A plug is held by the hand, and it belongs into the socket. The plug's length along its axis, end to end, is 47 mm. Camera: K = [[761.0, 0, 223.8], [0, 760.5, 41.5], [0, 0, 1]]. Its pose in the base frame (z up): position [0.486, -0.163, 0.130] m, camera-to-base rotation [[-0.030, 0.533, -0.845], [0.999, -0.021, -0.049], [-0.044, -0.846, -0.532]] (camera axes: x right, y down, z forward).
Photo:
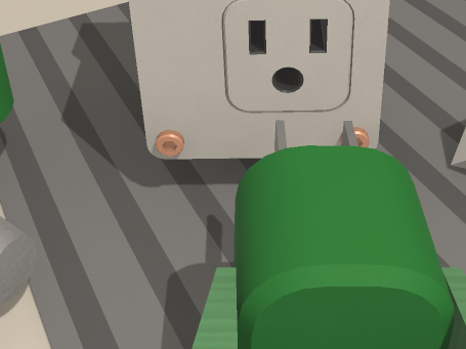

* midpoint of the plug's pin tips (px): (310, 154)
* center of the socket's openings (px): (287, 57)
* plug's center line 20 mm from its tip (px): (322, 228)
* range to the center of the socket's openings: 16.2 cm
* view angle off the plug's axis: 39°
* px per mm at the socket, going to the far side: 3.9
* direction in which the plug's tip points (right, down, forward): [0.00, -0.50, 0.86]
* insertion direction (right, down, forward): [0.03, -0.53, 0.85]
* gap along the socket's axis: 22 mm
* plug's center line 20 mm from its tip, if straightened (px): (318, 231)
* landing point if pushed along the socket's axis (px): (303, 86)
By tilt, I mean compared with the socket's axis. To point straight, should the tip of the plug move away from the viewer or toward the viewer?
toward
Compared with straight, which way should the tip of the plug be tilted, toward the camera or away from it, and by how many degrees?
Toward the camera, 2°
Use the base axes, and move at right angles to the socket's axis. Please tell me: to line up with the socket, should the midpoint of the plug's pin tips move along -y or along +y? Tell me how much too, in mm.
3 mm -y
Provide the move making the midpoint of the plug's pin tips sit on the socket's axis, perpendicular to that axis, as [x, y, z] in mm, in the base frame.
[0.0, -3.5, 7.6]
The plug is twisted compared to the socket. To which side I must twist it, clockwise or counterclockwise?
Counterclockwise
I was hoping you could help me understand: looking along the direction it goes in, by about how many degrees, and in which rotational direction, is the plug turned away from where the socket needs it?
3° clockwise
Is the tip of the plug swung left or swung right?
It's swung left.
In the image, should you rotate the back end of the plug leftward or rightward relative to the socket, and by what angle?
Leftward, 2°
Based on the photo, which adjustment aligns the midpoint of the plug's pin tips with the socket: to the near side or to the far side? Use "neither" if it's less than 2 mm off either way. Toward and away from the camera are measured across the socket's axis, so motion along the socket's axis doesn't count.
near side
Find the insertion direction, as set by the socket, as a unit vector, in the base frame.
[-1.00, 0.00, 0.00]
